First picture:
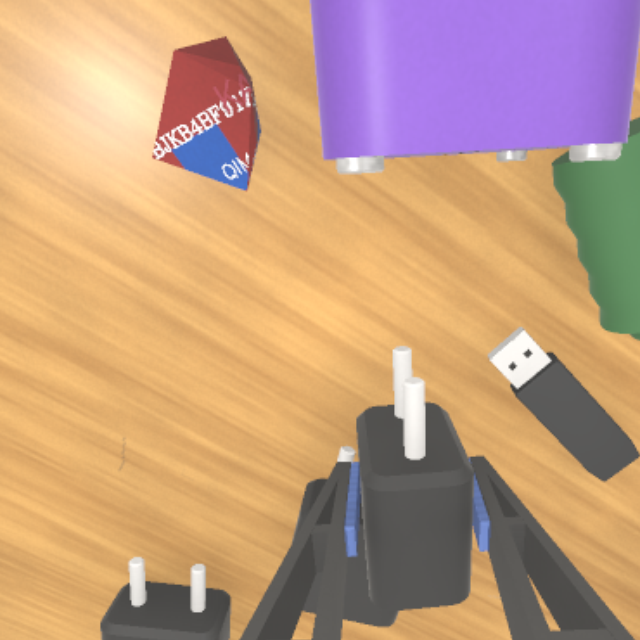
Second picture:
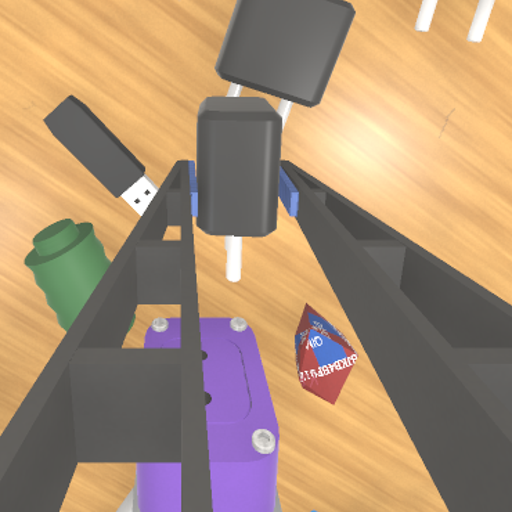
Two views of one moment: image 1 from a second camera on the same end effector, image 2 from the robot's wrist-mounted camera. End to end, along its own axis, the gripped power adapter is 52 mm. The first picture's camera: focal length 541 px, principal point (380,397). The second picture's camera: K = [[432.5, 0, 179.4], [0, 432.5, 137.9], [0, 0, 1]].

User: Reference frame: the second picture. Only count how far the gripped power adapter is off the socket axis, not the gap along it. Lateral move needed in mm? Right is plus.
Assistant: -9.5 mm
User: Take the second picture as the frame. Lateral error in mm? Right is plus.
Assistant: 9.5 mm
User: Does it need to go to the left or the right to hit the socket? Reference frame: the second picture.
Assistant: left
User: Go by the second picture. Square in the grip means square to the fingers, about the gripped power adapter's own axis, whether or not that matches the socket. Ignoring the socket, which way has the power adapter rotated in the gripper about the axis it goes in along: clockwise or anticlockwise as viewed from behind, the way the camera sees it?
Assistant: clockwise
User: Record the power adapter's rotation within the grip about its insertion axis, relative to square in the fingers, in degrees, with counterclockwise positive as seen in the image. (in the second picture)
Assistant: -5°
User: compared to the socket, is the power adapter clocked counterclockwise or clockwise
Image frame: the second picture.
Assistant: clockwise
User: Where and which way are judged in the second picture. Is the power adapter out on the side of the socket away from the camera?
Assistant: Yes
